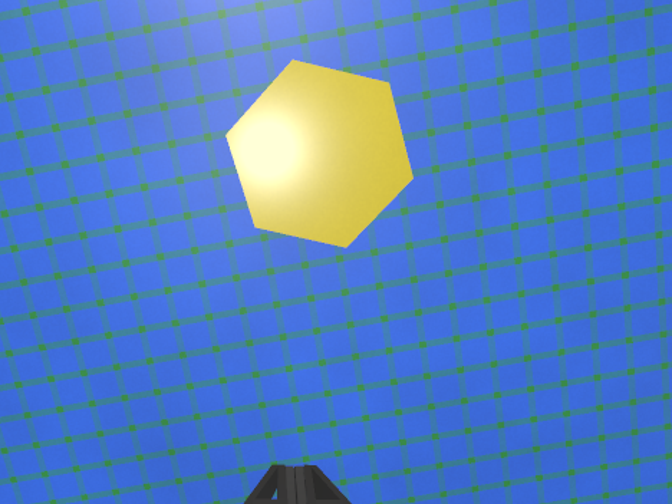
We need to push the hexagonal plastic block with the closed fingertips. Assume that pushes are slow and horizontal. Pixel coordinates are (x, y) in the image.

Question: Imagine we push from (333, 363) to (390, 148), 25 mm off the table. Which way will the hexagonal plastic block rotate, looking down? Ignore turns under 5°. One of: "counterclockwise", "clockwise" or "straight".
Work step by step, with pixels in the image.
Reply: In the image, it goes mostly up.
The center of mass is at (312, 155).
The push's line passes right of the center of mass.
Pushing up, right of the center of mass, turns it counterclockwise.
Answer: counterclockwise
